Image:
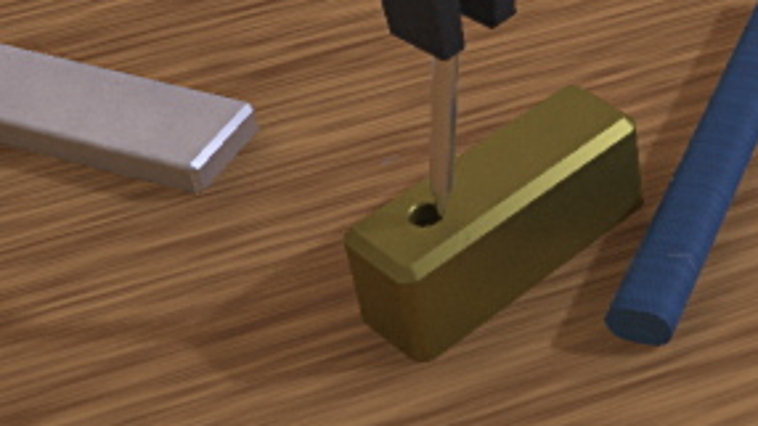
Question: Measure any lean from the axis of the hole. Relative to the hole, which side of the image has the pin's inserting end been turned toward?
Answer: Left
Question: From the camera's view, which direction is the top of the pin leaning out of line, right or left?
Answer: Right
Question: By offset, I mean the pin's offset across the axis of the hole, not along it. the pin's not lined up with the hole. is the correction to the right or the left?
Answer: to the left
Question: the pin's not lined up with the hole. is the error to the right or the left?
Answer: to the right
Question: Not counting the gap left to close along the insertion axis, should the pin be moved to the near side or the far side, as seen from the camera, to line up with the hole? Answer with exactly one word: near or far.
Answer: far
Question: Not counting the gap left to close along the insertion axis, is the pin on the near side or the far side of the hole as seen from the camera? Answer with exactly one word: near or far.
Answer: near
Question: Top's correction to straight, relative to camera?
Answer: 7° toward the camera.
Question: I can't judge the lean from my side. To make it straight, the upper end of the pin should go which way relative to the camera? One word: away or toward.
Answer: toward
